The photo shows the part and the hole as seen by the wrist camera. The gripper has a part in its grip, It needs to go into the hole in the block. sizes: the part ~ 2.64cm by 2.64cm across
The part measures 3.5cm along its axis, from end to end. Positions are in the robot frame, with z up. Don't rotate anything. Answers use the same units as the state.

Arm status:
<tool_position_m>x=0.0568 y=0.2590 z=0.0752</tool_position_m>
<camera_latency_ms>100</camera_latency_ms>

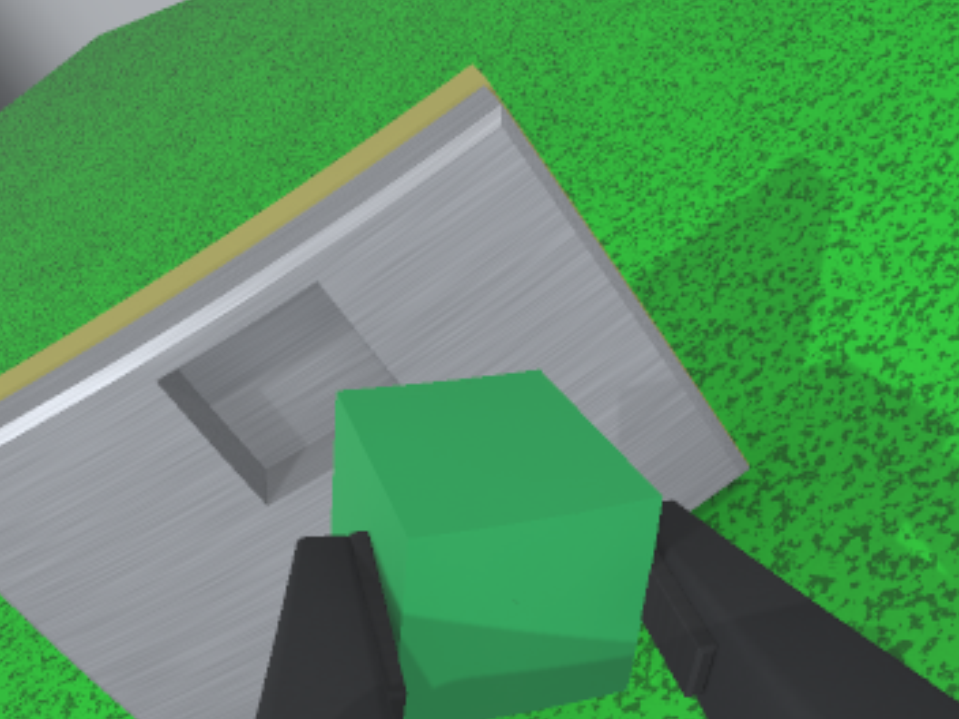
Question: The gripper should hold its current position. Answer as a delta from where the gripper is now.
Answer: x=0.0000 y=0.0000 z=0.0000
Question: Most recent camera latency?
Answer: 100 ms
